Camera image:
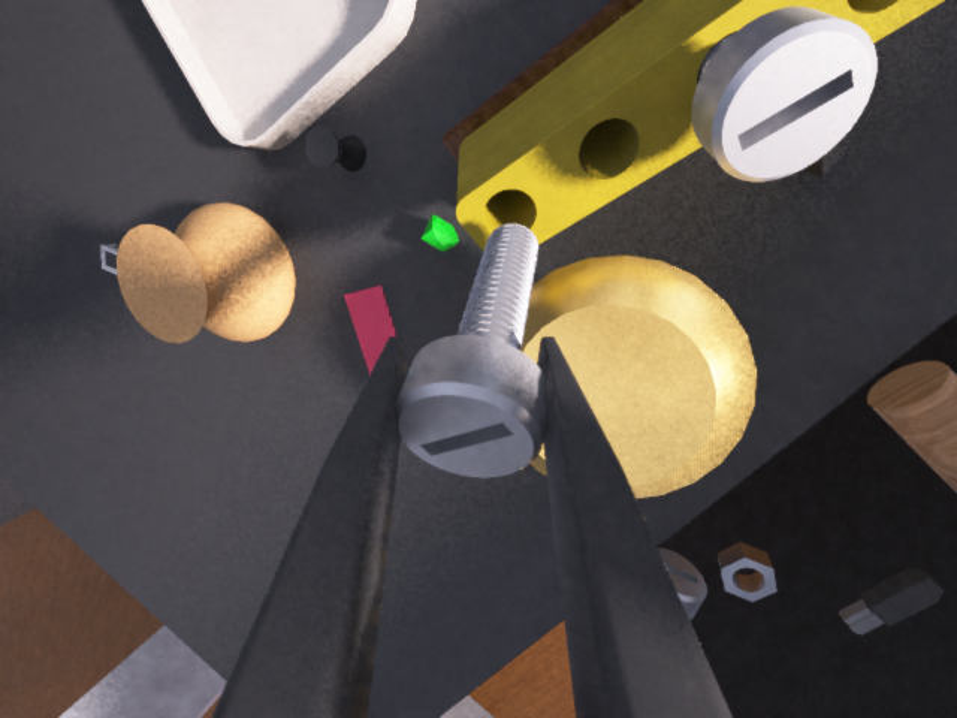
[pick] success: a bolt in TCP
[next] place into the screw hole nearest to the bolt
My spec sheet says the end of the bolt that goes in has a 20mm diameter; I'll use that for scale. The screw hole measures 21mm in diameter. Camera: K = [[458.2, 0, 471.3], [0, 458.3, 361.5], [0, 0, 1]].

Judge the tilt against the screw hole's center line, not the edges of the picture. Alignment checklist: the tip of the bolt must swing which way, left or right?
left
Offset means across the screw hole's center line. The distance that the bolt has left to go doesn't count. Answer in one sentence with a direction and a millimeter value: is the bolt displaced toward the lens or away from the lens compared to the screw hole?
It is displaced 5.9 mm away from the lens.
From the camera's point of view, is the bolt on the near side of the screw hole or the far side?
The far side.
